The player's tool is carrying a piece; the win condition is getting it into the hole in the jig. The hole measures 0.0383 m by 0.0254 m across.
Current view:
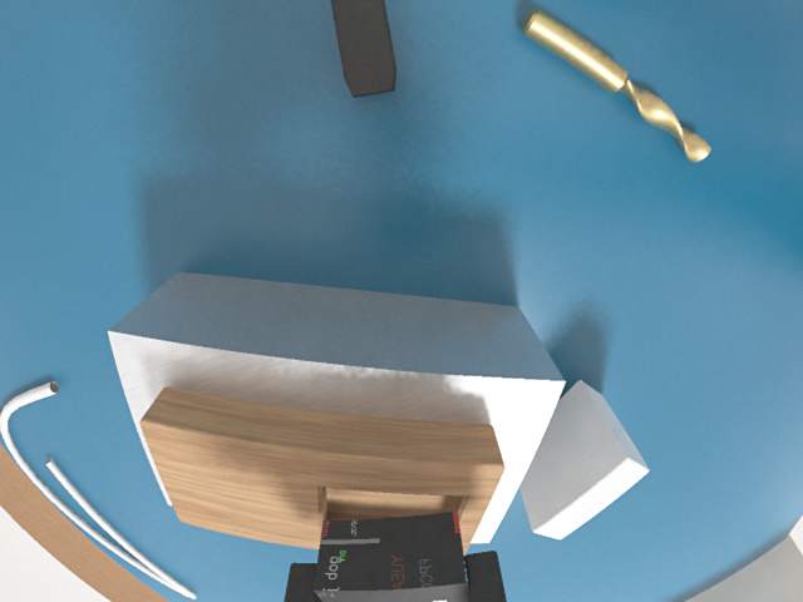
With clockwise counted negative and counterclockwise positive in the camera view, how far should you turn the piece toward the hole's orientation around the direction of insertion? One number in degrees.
-14.5°

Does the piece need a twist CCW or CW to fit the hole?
It needs a 14.5° twist CW.

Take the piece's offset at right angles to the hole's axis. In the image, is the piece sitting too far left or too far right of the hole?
Right

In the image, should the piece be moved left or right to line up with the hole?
Left

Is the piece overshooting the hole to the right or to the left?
right
